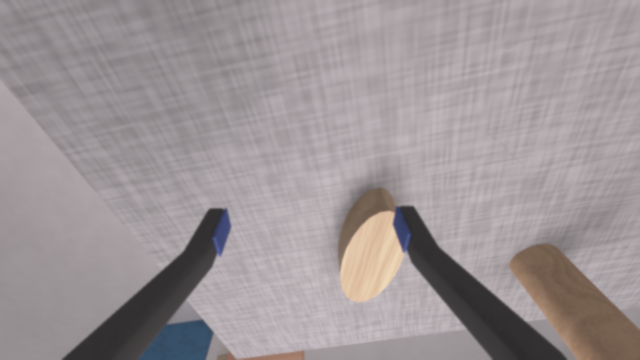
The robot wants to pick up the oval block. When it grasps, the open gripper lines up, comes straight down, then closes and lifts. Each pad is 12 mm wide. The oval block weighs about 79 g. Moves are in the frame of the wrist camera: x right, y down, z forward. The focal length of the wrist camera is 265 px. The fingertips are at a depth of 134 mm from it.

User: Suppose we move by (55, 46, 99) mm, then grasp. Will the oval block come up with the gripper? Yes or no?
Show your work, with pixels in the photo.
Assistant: Open fingertips: (331, 253) and (425, 251)
Their height above the table: 18 mm
Way in: clear.
The fingers overlap it by 12 mm from their tips.
Width at the pads: 49 mm
Once gripped, the pads press on it head-on.
Weight: about 79 g
Center of mass: (368, 249), 1 mm horizontally from the middle of where it's gripped
The pads can hold that.
Answer: Yes
